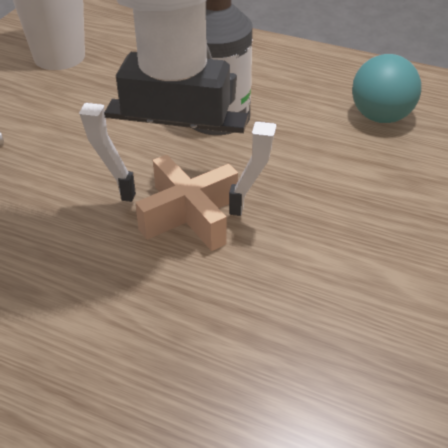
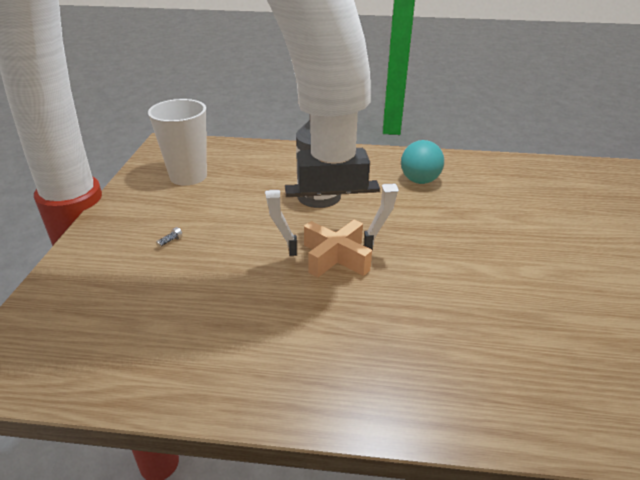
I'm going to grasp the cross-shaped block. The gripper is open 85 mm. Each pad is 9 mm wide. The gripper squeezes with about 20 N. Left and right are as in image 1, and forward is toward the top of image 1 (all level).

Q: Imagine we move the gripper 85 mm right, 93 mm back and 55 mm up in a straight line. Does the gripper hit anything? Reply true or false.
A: true
